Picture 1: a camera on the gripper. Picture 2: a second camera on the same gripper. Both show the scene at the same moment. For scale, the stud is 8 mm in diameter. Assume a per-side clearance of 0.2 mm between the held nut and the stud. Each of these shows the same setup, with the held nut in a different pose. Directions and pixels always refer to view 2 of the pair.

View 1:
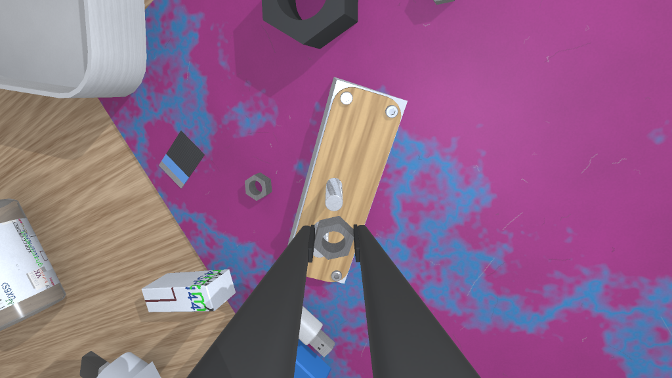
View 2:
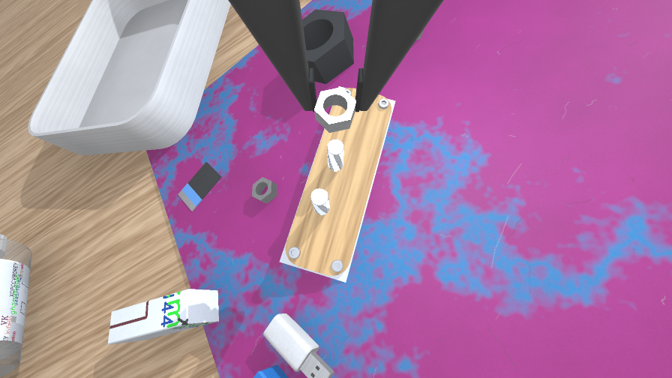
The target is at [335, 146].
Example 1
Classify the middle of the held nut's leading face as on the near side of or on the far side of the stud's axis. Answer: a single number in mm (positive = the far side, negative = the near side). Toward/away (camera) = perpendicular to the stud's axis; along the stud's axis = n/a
0.0

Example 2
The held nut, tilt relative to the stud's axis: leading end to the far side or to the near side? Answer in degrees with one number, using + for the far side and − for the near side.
0

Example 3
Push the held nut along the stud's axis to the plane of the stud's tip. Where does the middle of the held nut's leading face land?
[335, 146]

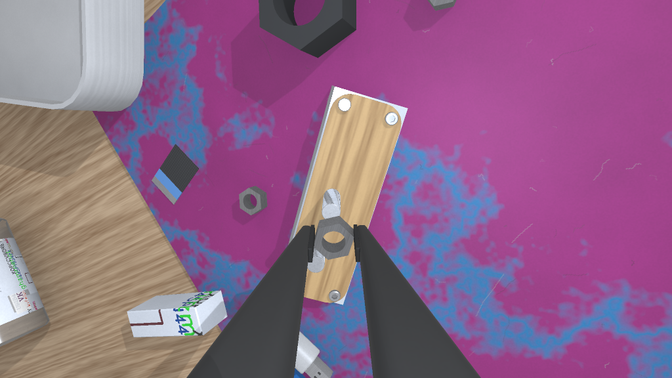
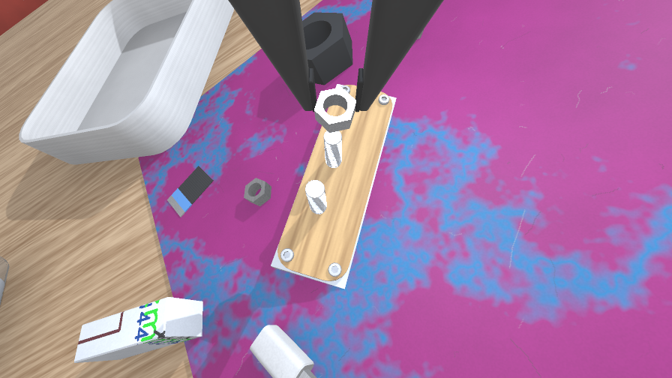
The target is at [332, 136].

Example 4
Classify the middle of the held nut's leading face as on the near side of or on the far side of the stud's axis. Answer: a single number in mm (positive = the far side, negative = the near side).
-1.8

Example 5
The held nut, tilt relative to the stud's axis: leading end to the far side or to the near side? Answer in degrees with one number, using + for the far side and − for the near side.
+5

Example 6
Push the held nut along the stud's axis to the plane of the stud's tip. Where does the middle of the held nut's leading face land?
[335, 140]

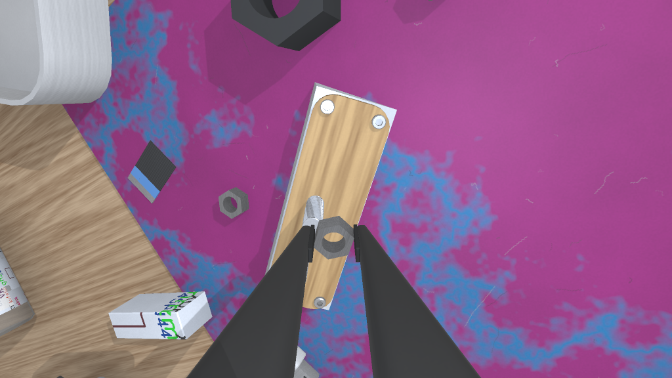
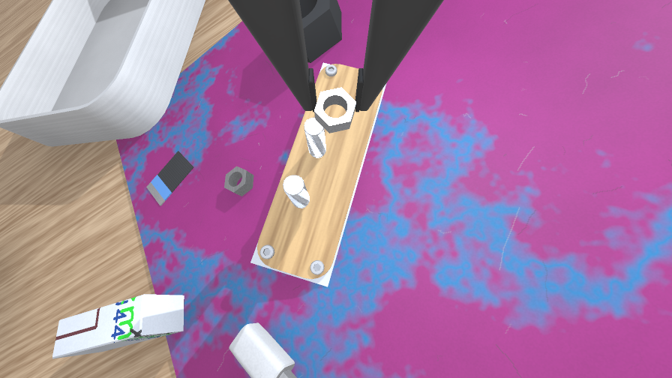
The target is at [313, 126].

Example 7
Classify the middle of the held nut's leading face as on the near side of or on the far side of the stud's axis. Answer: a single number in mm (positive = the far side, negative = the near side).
+0.3

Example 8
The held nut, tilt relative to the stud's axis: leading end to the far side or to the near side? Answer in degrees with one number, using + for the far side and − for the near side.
+5

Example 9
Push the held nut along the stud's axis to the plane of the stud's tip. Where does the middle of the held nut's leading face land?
[335, 123]

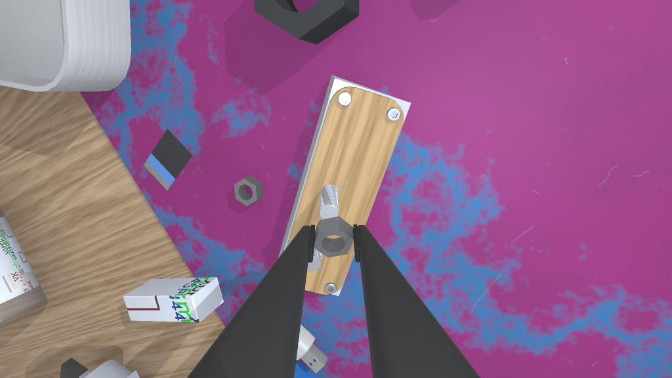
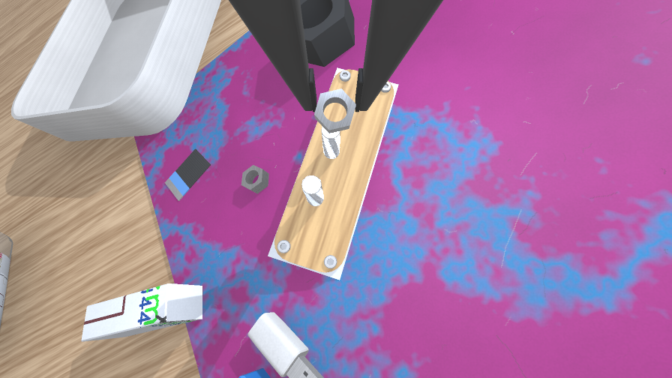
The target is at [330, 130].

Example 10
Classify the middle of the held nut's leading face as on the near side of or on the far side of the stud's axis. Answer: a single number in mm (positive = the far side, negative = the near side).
-0.5

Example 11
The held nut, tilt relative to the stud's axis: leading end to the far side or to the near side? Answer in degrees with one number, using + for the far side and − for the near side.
+16

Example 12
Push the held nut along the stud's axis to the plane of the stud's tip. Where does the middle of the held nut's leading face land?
[335, 131]

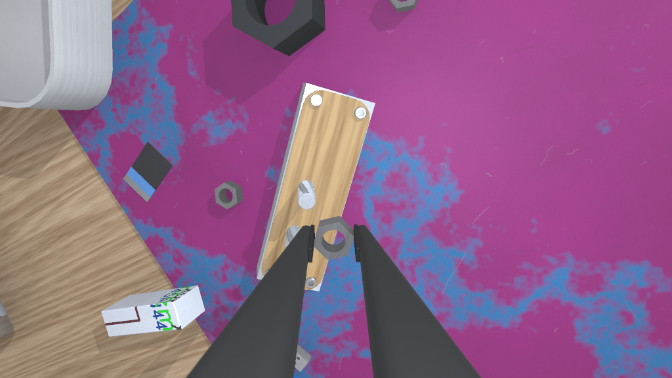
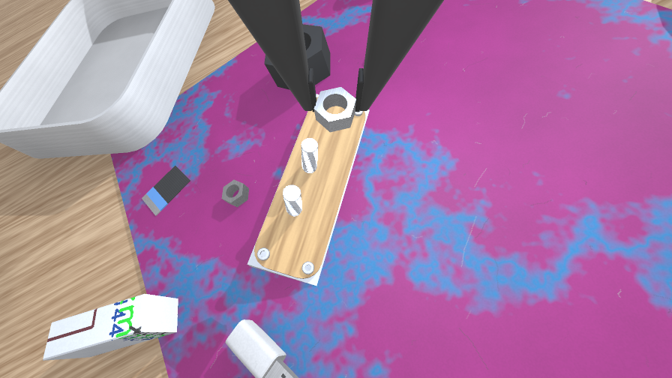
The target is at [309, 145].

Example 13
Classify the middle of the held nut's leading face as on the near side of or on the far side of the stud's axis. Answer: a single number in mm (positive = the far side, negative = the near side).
-3.3

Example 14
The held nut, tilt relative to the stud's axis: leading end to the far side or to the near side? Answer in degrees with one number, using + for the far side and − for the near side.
0

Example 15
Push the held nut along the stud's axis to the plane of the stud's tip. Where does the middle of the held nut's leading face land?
[330, 153]
